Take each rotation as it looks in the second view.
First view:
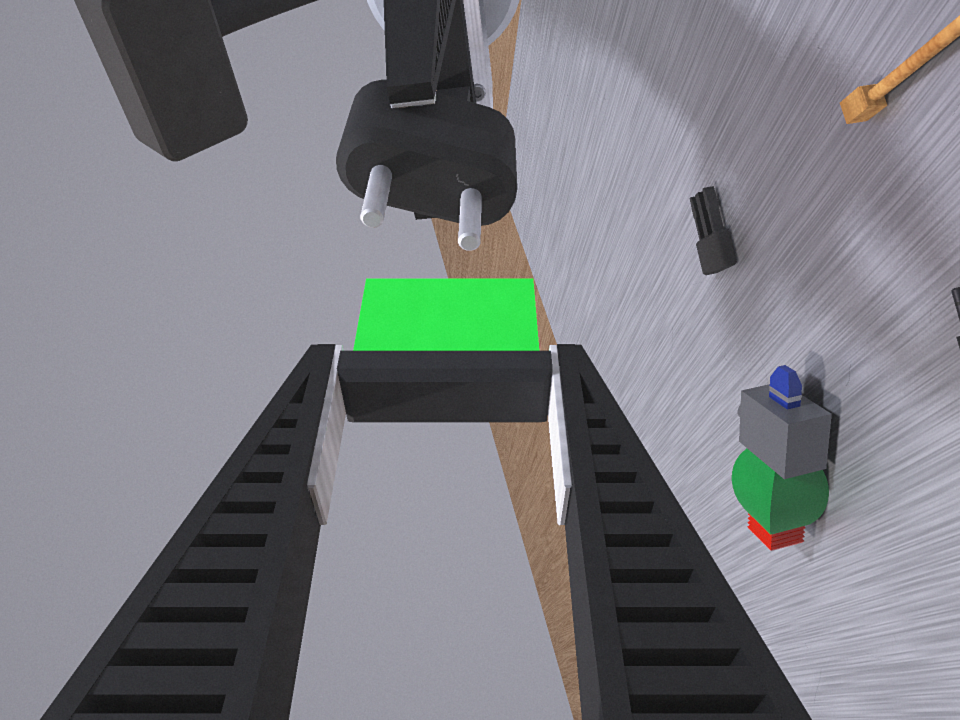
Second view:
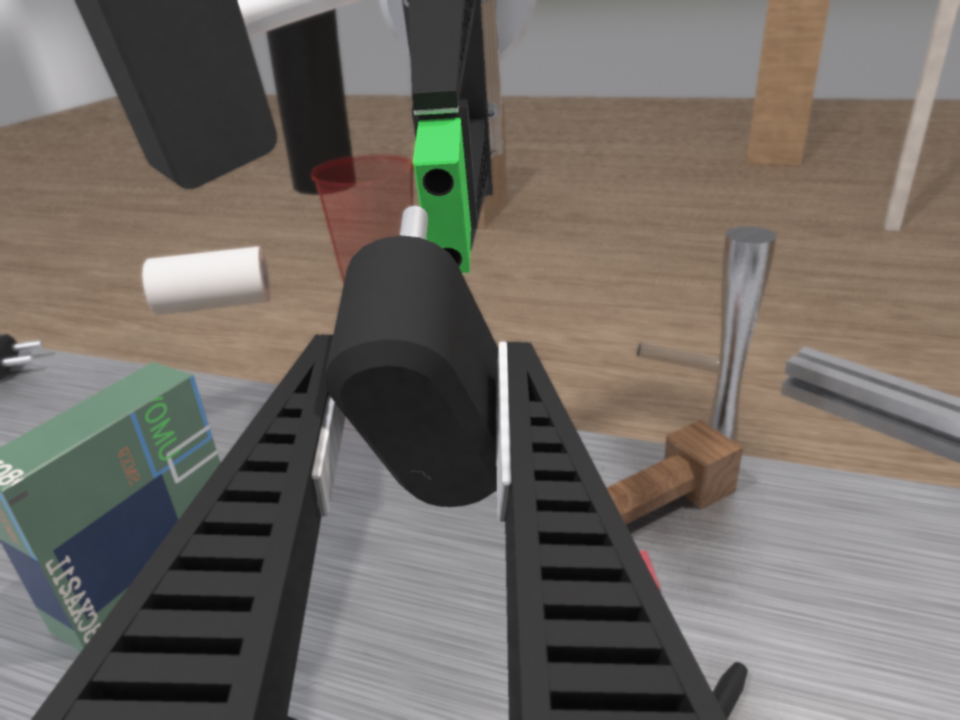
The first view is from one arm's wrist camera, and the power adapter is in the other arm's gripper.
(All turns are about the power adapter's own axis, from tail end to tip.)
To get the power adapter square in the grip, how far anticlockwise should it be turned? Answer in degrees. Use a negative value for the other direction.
-23
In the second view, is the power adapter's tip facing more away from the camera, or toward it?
Away
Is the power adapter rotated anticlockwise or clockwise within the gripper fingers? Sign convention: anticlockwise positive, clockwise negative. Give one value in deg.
+23
